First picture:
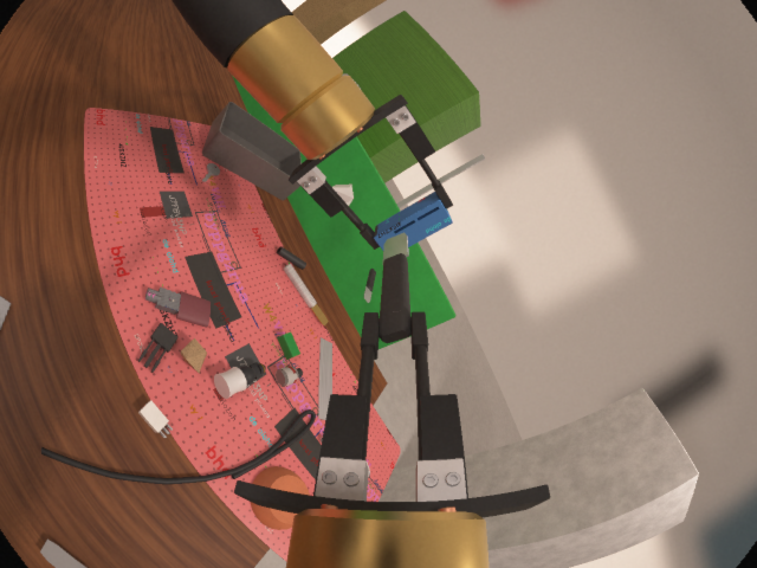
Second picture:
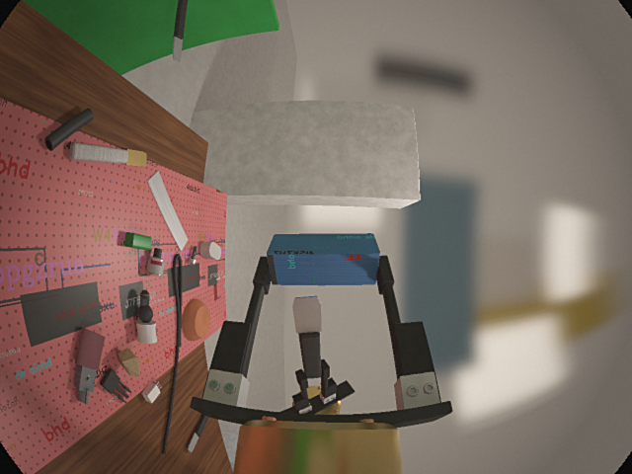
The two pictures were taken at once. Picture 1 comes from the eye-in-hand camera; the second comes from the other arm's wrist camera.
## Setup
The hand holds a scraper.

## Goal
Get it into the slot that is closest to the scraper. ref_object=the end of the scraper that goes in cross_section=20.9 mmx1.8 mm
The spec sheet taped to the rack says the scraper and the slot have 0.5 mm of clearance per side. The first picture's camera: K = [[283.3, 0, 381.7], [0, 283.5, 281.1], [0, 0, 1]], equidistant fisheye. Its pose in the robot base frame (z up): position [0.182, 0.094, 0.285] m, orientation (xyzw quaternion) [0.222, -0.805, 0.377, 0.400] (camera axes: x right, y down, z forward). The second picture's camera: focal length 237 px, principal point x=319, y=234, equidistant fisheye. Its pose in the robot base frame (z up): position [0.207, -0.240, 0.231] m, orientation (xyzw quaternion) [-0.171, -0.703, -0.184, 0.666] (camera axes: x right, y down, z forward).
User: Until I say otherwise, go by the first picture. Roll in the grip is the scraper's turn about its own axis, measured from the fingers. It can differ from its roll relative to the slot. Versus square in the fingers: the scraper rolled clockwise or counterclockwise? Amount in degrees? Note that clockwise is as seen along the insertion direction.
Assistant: counterclockwise, 23 degrees

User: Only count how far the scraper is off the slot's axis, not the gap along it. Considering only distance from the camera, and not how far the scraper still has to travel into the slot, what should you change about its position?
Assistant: Move it closer to the camera

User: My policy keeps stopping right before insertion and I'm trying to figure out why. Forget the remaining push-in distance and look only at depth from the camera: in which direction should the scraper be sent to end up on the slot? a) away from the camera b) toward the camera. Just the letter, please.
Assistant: b

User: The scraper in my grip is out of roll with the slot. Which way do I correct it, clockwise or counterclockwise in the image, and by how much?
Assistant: Counterclockwise, by 8°.

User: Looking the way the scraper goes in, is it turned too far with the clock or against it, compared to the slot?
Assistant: With it

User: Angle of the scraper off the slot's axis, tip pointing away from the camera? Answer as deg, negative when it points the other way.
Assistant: 0

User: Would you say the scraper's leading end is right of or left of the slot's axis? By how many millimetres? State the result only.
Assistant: left, 8.0 mm

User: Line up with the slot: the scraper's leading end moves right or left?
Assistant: right
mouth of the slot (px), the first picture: x=404, y=227
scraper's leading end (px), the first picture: x=395, y=236
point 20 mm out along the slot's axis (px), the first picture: x=405, y=237
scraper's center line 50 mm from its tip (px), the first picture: x=395, y=268
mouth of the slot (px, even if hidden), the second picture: x=316, y=280
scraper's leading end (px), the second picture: x=305, y=297
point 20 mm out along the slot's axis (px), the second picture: x=317, y=301
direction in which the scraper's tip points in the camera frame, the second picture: [-0.03, -0.88, -0.47]
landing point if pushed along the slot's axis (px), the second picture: x=304, y=282
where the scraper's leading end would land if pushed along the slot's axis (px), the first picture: x=395, y=229
